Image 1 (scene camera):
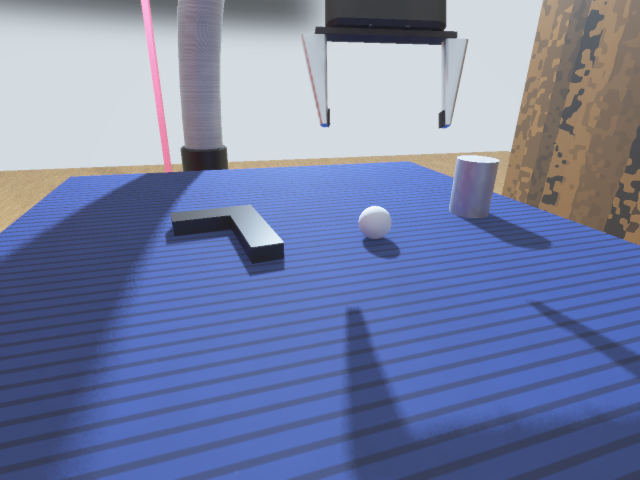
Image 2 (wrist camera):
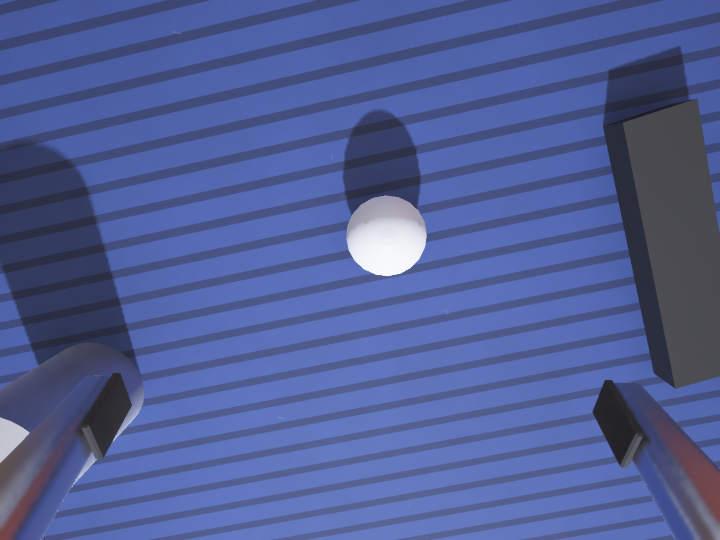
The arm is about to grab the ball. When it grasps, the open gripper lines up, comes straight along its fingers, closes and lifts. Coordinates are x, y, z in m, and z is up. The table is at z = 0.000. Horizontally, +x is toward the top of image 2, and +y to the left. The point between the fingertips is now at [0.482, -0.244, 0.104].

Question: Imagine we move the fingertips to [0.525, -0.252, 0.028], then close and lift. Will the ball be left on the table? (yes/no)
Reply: yes
